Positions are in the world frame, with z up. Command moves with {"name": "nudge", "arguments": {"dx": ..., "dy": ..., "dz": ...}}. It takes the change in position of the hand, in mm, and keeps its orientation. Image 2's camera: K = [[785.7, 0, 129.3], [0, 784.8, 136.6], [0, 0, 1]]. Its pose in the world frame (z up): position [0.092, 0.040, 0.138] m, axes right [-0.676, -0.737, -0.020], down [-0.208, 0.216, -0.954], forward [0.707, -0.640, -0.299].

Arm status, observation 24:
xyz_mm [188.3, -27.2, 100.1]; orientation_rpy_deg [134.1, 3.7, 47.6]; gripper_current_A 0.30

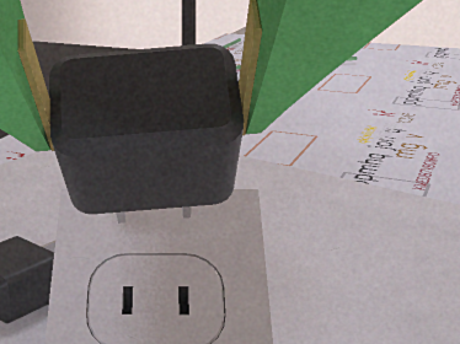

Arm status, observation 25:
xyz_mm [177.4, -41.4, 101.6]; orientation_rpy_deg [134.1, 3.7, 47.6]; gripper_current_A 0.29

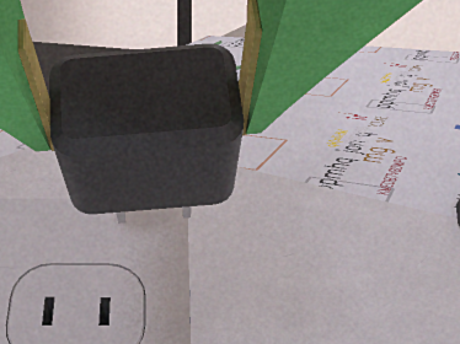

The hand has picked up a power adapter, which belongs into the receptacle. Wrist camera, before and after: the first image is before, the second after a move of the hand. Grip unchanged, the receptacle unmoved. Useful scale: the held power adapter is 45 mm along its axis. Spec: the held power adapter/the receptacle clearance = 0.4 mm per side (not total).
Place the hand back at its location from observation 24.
{"name": "nudge", "arguments": {"dx": 10.9, "dy": 14.2, "dz": -1.5}}

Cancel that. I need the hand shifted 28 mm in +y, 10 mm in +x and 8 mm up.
{"name": "nudge", "arguments": {"dx": 10.0, "dy": 28.0, "dz": 8.0}}
